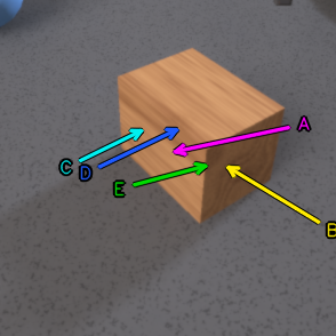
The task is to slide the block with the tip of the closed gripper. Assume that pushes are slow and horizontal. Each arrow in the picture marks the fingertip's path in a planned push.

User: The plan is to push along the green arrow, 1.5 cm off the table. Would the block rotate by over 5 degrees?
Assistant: Yes.

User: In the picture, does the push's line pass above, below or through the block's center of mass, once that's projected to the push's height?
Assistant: Below it

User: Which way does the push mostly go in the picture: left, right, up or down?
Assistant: right

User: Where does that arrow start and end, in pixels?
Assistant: From [134, 184] to [205, 166]
